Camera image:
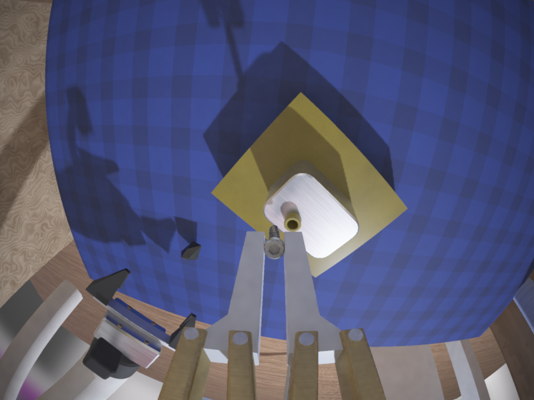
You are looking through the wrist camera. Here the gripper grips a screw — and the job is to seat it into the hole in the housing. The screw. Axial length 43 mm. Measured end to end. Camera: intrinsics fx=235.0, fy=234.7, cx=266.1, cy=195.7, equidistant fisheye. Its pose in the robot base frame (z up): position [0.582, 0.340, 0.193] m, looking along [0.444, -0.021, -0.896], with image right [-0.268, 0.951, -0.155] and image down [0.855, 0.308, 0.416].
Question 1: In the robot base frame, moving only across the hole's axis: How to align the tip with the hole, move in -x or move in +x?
-x

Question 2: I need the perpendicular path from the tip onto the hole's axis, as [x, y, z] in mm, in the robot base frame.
[-4.8, 10.0, 0.0]

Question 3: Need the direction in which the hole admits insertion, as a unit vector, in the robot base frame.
[0.00, 0.00, -1.00]

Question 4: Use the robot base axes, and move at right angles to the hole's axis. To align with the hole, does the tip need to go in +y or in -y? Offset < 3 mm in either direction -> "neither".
+y

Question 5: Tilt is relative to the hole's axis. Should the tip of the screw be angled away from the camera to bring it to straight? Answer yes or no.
no

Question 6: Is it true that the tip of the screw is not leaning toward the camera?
Yes

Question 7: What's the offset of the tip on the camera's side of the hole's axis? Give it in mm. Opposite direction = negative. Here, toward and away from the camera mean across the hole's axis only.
-3.1
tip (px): (274, 229)
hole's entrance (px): (292, 224)
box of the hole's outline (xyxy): [287, 220, 297, 229]
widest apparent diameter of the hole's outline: 11 px
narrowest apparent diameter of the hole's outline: 9 px
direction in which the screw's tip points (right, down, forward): [0.03, -0.07, 1.00]
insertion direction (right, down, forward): [0.15, -0.42, 0.90]
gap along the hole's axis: 3.8 mm
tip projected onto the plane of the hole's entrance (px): (274, 226)
